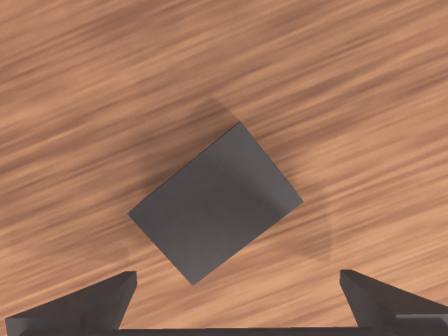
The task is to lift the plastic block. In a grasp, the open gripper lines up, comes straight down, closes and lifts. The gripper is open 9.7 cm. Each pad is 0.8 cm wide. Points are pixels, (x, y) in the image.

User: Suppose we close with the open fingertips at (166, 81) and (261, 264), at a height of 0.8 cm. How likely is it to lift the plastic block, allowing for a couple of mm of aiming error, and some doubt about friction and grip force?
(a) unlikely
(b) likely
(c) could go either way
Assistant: b
